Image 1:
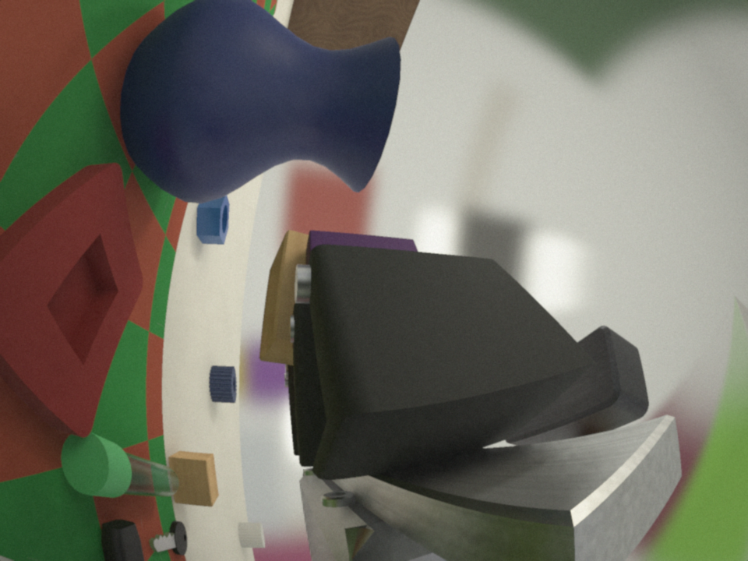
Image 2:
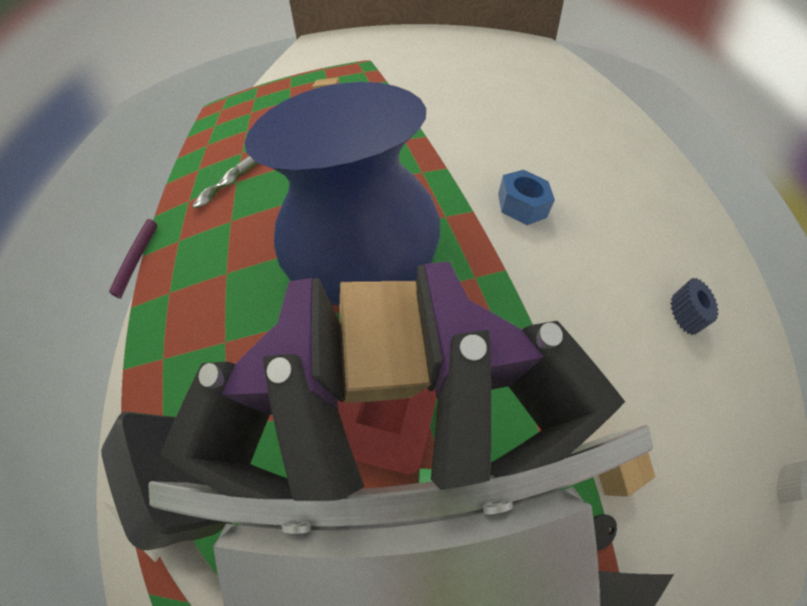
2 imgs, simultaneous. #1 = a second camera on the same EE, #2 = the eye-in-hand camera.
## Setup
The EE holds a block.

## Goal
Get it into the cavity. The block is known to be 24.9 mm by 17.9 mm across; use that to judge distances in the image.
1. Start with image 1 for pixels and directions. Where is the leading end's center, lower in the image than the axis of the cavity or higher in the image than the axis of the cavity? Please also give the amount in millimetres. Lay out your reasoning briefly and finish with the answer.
Leading end at (270, 296), cavity at (88, 297)
Gap along the axis ≈ 47.2 mm
Pushed straight in, it lands at (92, 287)
Its miss has a component of 9.6 px toward the top of the picture
Scale that way ≈ 4.21 px/mm
Offset = 9.6 / 4.21 = 2.3 mm
Answer: Higher, 2.3 mm

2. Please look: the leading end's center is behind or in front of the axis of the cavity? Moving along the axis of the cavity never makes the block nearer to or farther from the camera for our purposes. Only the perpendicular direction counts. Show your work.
Leading end at (270, 296), cavity at (88, 297)
Gap along the axis ≈ 47.2 mm
Pushed straight in, it lands at (92, 287)
Its miss has a component of 3.6 px away from the viewer
Scale that way ≈ 2.16 px/mm
Offset = 3.6 / 2.16 = 1.7 mm
Answer: Behind

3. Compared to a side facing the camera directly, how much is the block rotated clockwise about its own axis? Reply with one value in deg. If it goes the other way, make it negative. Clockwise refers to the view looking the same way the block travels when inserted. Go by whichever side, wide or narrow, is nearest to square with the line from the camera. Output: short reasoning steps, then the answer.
Across its leading end, its midline runs from (265, 348) to (276, 252)
Square to the camera, that would run from (261, 349) to (281, 244)
So it's rolled about 27° clockwise
Answer: 27

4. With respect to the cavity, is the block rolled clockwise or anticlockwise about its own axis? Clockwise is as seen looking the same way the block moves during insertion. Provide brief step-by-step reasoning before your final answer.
Across its leading end, its midline runs from (265, 348) to (276, 252)
Matched to the cavity, that would run from (269, 338) to (272, 264)
So it's rolled about 21° anticlockwise
Answer: Anticlockwise

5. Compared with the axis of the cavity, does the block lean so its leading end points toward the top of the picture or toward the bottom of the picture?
Up

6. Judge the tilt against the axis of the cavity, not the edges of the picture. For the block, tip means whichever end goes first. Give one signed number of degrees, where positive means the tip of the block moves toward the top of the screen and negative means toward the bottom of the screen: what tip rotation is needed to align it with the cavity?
-9

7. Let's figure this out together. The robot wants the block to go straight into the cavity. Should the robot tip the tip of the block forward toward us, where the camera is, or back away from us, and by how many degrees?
Back away from us, 9 degrees.

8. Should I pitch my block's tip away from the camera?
Yes.
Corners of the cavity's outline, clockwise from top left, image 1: (100, 233), (118, 291), (83, 365), (46, 305)
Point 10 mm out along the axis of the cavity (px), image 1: (119, 299)
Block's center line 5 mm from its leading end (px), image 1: (291, 301)
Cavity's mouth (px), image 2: (385, 399)
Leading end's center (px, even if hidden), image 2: (373, 356)
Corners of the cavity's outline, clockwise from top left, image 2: (372, 365), (415, 375), (400, 434), (355, 422)
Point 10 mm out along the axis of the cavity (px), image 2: (383, 394)
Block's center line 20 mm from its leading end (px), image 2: (383, 332)
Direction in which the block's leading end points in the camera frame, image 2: [-0.20, 0.42, 0.88]
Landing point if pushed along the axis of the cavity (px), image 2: (386, 392)

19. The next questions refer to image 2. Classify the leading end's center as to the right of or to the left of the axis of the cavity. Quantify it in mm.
Right, 0.2 mm

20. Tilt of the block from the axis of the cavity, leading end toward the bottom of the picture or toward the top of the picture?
Up

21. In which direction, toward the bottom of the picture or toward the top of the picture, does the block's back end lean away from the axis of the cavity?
Down
